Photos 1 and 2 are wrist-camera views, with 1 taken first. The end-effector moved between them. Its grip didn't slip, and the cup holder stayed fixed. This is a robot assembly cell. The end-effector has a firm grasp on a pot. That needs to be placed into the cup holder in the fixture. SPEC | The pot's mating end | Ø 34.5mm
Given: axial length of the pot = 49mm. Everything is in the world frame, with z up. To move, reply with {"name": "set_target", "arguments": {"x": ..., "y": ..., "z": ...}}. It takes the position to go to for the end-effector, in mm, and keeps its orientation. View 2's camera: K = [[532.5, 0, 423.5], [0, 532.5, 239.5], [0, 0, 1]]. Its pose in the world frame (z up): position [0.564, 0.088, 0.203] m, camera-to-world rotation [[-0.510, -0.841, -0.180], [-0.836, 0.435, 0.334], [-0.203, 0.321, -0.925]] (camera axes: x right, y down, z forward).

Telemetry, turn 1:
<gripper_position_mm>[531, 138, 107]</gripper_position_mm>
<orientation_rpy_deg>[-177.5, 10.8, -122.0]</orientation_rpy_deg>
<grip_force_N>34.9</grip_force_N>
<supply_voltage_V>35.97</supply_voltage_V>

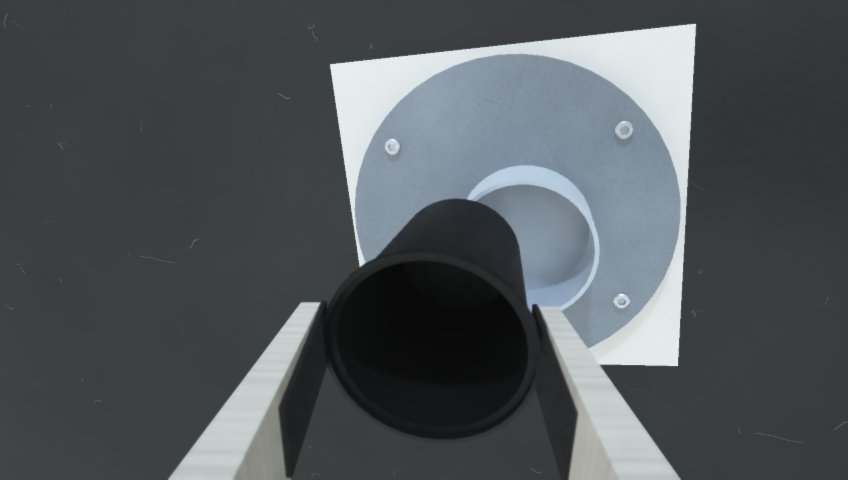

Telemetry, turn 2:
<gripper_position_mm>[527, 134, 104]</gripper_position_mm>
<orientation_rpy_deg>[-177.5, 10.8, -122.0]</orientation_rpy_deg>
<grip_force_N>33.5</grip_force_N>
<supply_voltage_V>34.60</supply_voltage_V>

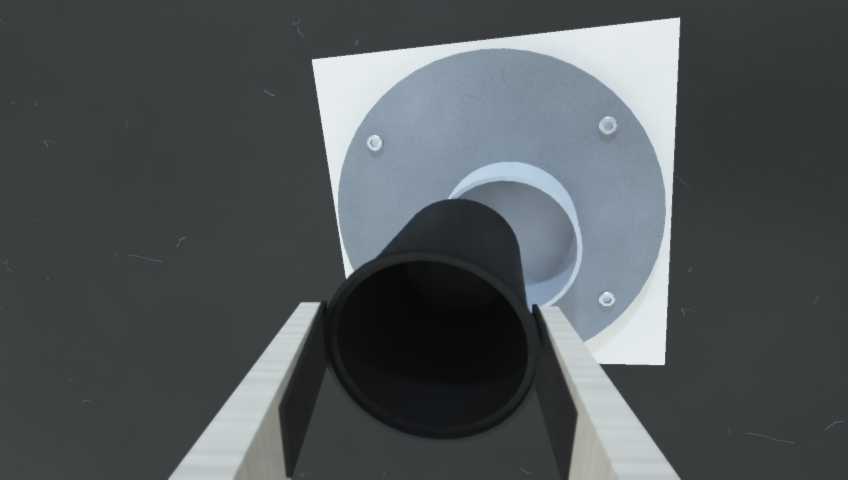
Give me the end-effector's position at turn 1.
[531, 138, 107]
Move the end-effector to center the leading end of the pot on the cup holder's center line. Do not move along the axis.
{"name": "set_target", "arguments": {"x": 520, "y": 124, "z": 104}}
